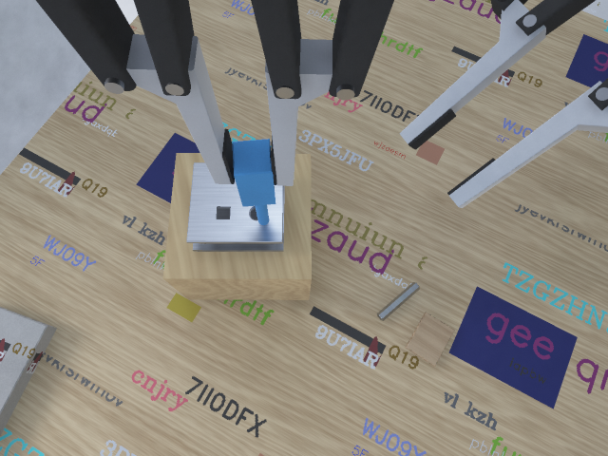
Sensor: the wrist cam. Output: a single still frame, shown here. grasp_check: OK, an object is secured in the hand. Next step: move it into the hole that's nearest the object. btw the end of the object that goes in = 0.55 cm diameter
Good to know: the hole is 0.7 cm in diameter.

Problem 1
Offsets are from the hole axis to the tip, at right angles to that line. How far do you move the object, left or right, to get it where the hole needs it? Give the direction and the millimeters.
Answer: 2.4 mm left
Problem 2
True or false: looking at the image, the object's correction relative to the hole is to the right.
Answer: False
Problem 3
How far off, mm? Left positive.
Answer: -2.4 mm
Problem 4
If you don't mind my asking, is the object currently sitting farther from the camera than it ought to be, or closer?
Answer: closer
